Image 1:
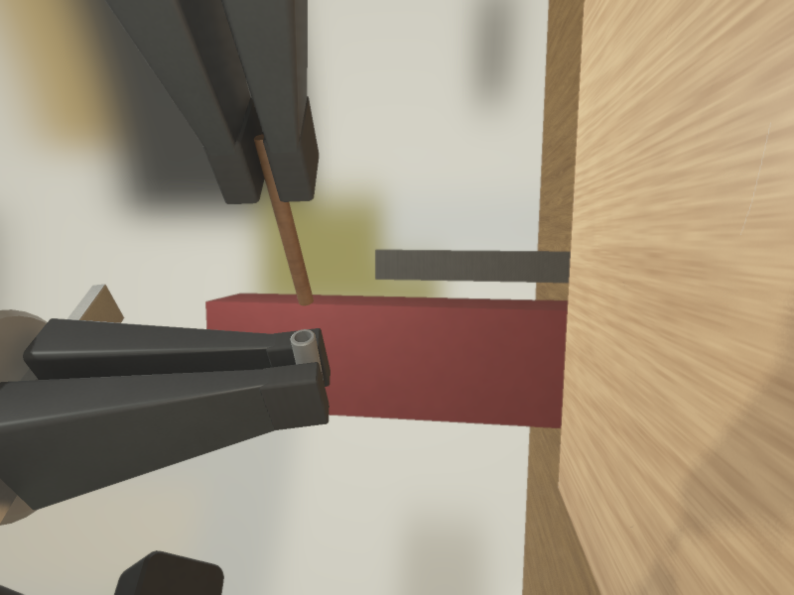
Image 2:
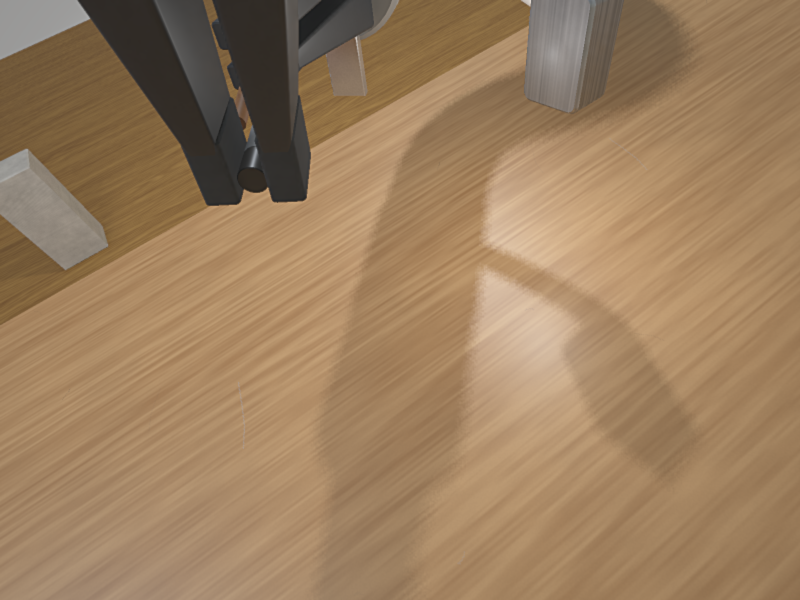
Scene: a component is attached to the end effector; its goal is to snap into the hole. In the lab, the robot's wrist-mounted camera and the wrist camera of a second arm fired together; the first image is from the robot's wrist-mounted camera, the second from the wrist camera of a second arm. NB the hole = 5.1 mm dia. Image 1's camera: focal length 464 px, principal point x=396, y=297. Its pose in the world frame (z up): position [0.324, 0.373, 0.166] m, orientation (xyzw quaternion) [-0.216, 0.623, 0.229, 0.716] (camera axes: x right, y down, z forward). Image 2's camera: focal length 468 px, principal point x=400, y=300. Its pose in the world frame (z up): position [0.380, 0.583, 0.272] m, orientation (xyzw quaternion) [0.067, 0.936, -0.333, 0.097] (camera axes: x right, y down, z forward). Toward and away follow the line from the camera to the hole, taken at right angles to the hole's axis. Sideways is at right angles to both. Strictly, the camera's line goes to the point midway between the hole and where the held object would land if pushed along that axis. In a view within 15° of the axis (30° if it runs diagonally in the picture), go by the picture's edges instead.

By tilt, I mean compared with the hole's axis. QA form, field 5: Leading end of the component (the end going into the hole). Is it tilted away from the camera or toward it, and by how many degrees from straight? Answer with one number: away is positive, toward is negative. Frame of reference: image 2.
3°
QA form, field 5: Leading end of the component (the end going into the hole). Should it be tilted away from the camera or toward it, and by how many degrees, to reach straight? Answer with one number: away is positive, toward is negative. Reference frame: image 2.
-3°
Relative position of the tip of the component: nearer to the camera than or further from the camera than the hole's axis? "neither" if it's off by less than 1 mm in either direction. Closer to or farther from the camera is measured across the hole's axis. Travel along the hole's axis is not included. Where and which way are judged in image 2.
Further
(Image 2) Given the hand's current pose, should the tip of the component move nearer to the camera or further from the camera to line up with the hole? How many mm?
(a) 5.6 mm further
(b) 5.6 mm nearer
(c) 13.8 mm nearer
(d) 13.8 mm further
b
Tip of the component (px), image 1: x=306, y=301
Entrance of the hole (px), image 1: x=302, y=336
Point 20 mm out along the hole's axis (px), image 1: x=291, y=281
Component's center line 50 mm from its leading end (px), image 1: x=263, y=138
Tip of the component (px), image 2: x=237, y=123
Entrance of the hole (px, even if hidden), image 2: x=266, y=129
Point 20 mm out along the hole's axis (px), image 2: x=275, y=94
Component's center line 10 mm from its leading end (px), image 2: x=242, y=104
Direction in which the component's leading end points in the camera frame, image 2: [0.06, 0.79, -0.61]
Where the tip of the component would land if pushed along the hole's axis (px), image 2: x=233, y=135
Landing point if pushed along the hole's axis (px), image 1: x=309, y=317
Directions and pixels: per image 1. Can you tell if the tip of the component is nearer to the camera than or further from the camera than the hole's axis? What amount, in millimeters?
Further, 8.8 mm
